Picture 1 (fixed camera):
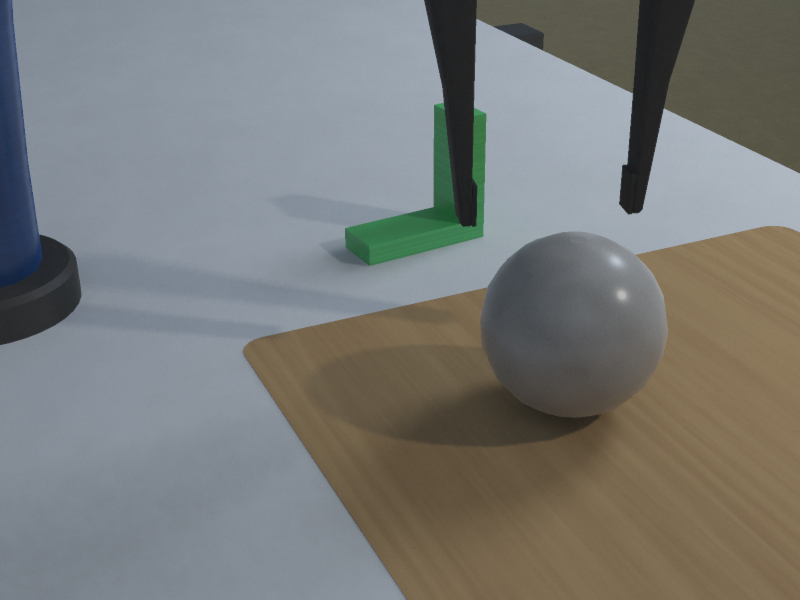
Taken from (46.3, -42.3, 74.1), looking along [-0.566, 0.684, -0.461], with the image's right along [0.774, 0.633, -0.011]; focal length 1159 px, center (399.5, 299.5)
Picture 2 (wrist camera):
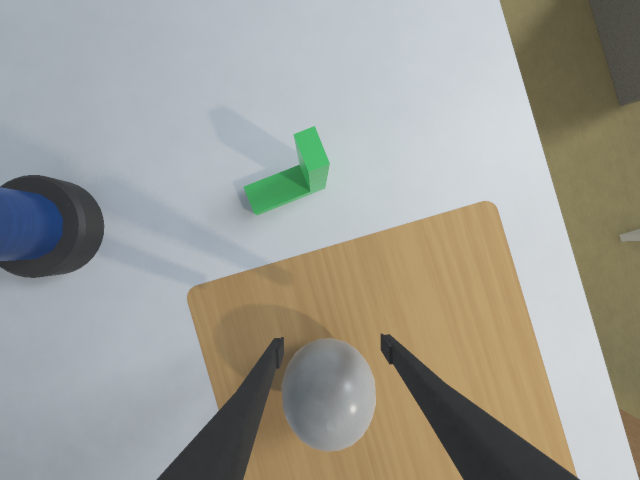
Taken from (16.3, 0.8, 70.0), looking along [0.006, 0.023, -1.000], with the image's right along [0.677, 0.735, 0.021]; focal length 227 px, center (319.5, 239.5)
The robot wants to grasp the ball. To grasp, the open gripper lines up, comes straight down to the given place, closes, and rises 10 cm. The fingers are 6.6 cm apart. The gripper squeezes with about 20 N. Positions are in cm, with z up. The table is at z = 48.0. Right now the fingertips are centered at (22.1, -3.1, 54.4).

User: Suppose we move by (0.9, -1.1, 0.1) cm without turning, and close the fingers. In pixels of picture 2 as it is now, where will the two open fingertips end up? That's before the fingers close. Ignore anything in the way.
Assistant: (280, 366) and (377, 362)

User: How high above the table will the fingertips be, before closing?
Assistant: 6.5 cm

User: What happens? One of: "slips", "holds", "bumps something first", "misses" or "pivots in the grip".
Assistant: misses

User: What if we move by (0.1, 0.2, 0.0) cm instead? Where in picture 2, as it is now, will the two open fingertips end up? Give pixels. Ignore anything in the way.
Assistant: (287, 344) and (383, 341)

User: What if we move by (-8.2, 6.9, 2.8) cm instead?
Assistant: (269, 176) and (386, 174)
